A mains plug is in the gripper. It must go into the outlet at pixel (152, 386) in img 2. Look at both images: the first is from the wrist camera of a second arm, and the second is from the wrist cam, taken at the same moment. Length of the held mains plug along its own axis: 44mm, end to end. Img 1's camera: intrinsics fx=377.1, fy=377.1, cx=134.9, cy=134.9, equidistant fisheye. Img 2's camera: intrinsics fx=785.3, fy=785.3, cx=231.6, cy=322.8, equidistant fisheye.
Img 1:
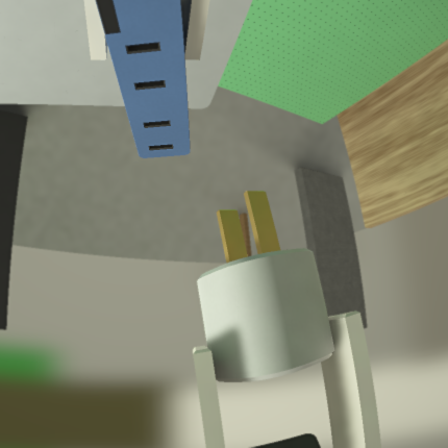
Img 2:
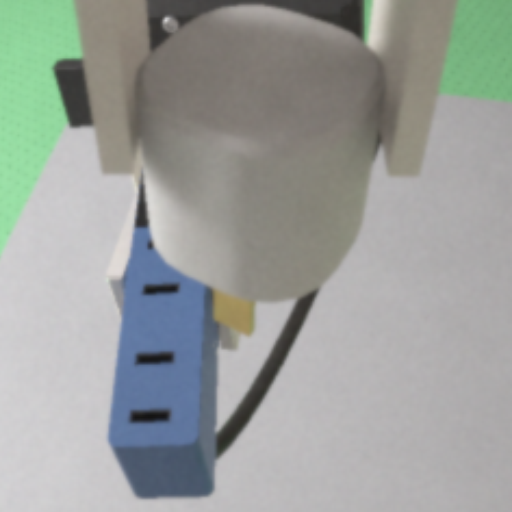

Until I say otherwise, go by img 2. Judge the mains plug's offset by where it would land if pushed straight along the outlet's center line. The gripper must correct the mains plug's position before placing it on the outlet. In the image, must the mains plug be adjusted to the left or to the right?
To the left
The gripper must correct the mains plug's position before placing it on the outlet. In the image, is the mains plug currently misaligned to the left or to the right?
To the right
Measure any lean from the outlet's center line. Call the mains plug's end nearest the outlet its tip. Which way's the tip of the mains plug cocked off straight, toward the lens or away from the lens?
Away
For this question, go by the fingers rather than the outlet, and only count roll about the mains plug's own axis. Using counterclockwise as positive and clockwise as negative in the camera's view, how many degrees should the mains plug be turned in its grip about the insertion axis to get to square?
+30.4°
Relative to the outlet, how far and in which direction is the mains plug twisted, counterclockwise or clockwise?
It's twisted 30.4° clockwise.
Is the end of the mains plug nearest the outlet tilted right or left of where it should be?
left
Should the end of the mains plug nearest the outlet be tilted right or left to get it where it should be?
right
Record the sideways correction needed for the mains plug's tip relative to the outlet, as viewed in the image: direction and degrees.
Right, 5.3°
